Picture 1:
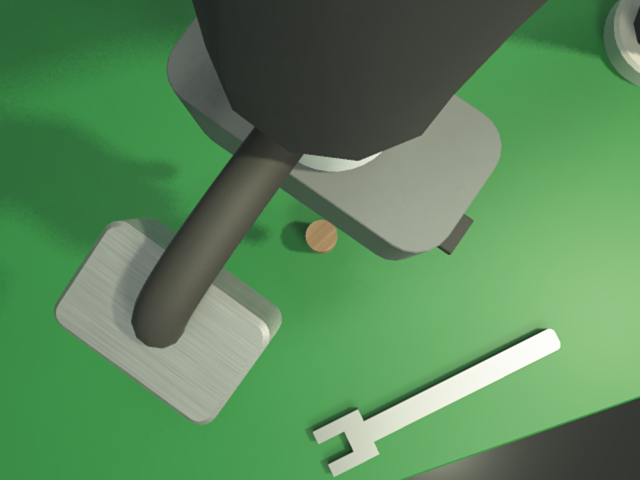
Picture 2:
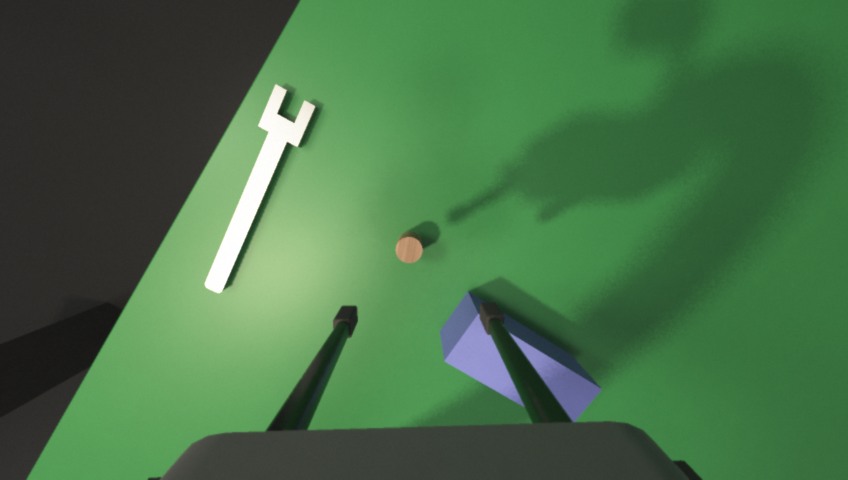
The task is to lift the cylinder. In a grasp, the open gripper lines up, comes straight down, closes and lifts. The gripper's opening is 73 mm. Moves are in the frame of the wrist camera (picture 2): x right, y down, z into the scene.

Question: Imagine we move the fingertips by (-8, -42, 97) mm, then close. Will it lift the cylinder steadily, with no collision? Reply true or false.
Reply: true
